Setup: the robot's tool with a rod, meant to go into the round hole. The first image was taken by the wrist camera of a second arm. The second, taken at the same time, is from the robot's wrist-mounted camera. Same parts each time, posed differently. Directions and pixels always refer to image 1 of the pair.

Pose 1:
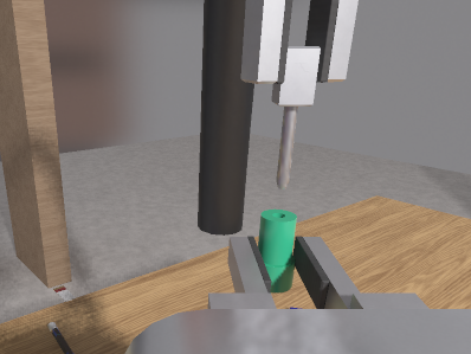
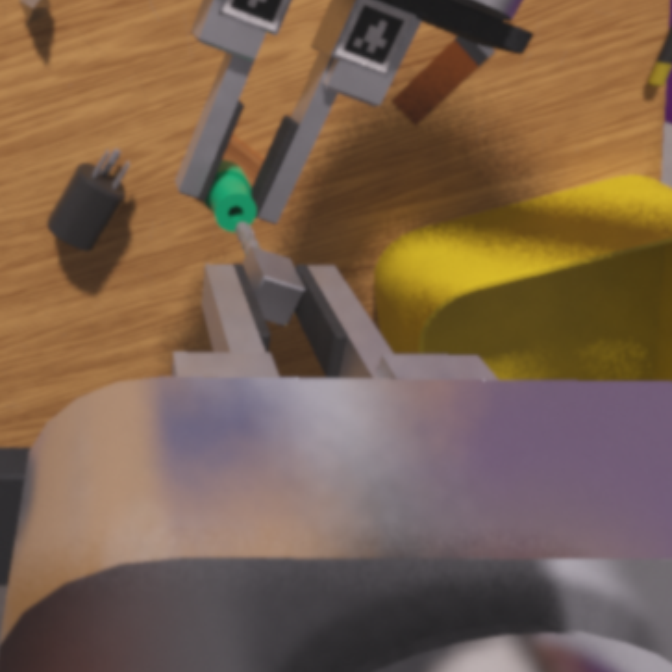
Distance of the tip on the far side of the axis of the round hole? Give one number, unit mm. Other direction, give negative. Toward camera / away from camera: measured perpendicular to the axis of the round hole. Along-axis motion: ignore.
0
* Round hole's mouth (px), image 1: [278, 215]
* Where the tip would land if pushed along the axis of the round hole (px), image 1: [278, 215]

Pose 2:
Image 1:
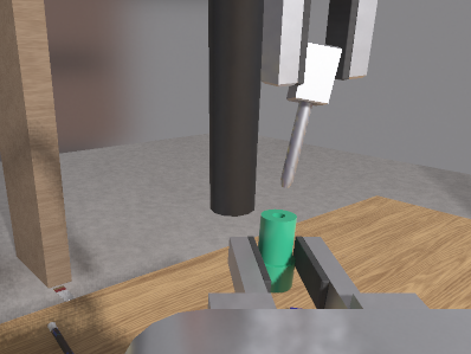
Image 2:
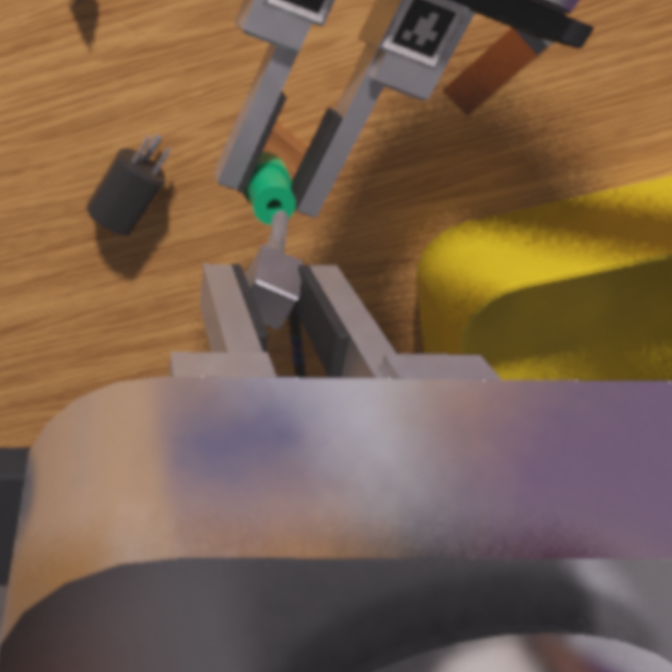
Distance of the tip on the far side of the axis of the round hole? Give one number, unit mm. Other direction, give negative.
-2
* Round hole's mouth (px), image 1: [278, 215]
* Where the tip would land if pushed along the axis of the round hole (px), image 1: [281, 217]

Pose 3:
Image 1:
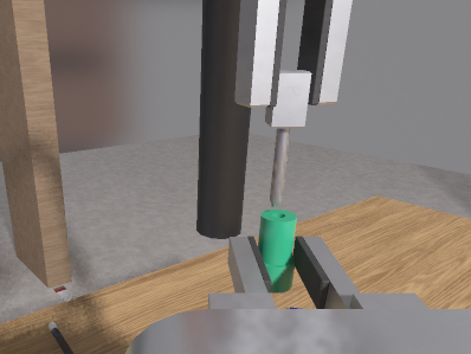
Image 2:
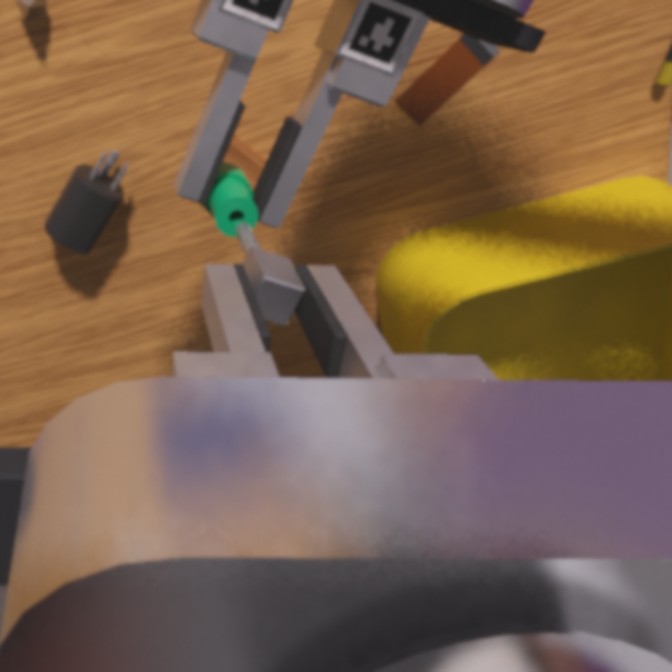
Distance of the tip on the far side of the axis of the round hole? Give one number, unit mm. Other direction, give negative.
1
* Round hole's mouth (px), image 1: [278, 215]
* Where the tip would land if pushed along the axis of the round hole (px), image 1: [274, 214]
